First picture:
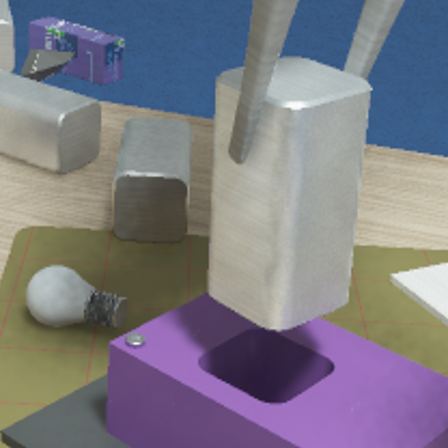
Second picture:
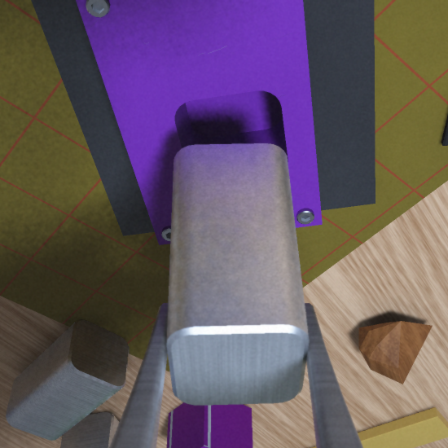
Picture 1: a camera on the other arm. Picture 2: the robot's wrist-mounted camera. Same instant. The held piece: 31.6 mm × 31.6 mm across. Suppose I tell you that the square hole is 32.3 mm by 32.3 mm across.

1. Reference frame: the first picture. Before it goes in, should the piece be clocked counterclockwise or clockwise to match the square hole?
counterclockwise

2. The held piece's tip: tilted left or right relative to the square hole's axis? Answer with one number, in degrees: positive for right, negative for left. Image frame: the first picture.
2

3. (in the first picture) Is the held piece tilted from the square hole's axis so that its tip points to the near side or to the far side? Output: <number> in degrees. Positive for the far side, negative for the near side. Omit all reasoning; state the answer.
-1

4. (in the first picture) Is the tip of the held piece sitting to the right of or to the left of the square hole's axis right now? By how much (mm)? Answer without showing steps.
Right, 0.9 mm

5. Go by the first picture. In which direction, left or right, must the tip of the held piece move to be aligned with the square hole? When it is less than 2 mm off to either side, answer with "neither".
neither
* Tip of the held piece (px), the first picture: (277, 298)
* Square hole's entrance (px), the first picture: (266, 364)
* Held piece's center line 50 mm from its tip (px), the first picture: (289, 130)
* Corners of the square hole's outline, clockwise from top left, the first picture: (188, 362), (257, 323), (343, 365), (276, 409)
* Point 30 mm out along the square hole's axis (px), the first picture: (276, 273)
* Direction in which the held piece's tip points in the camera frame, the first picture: [-0.02, 0.88, 0.48]
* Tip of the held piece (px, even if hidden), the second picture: (230, 186)
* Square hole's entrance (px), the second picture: (232, 141)
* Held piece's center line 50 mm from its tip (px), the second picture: (236, 323)
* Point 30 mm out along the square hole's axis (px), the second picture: (234, 205)
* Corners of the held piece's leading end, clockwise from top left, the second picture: (176, 145), (284, 143), (279, 222), (182, 224)
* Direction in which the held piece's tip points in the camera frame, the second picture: [-0.03, -0.78, 0.62]
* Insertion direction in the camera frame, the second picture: [-0.02, -0.76, 0.65]
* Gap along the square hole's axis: 22.0 mm
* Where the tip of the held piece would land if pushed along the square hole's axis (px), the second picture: (230, 140)
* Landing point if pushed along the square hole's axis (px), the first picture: (269, 363)

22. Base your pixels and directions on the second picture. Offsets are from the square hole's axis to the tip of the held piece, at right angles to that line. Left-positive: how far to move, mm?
-0.9 mm

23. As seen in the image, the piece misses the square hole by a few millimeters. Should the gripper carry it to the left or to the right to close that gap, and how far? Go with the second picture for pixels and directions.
To the right, 0.9 mm
